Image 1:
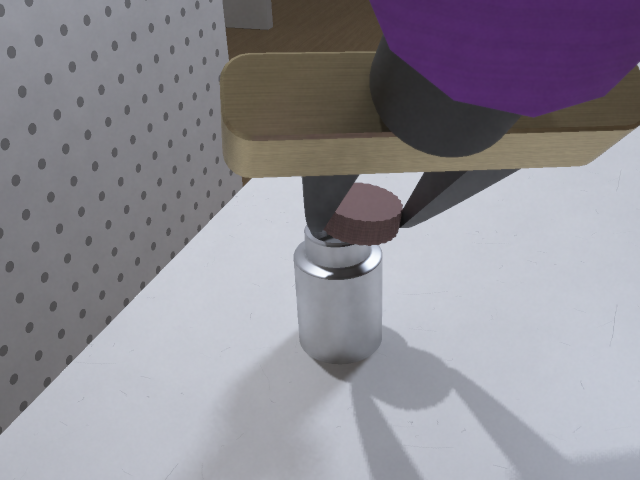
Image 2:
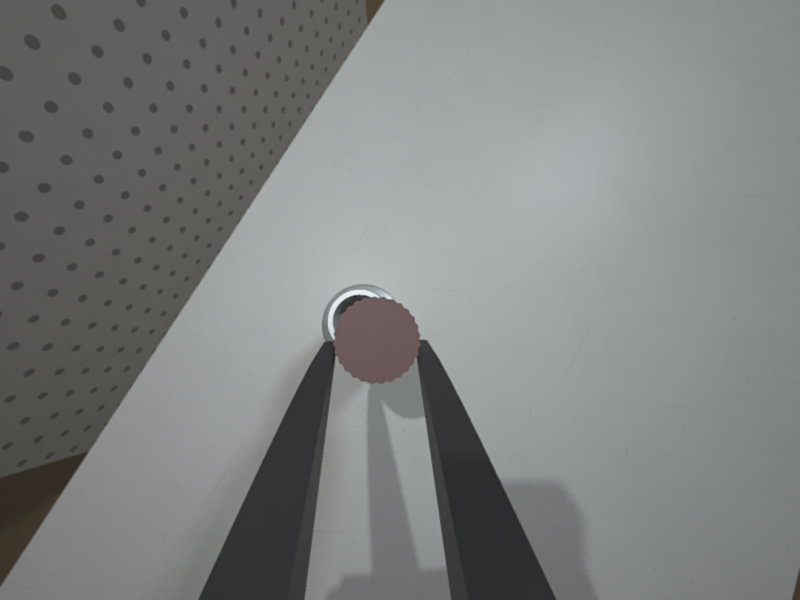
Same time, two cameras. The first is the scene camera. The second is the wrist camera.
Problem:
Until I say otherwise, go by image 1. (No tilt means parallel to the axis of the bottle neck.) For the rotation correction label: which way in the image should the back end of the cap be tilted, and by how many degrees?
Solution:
Left, 9°
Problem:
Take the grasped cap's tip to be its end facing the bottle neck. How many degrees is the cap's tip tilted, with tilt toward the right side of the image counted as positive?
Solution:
-9°
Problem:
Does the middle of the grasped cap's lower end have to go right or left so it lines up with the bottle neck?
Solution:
left
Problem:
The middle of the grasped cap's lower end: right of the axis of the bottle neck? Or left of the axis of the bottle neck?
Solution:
right
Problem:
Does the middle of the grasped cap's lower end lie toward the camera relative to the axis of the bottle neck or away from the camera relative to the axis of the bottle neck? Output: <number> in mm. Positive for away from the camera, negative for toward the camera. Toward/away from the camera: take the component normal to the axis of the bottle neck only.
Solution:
-10.6
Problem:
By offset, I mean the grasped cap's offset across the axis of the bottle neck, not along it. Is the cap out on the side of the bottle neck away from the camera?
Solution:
No
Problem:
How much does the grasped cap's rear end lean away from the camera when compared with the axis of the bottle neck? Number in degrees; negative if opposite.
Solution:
0
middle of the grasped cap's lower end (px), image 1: (358, 224)
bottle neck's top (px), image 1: (337, 228)
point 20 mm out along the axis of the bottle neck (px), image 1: (336, 197)
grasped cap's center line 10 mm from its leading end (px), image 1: (361, 208)
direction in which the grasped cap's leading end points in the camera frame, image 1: [-0.11, 0.85, 0.52]
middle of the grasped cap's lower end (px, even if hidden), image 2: (375, 340)
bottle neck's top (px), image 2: (358, 320)
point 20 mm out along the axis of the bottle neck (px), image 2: (354, 315)
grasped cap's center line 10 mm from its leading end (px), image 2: (377, 339)
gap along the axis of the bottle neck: 8.7 mm
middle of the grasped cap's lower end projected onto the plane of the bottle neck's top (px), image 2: (376, 341)
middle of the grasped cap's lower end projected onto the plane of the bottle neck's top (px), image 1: (358, 237)
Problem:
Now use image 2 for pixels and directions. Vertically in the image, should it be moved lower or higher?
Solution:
Higher
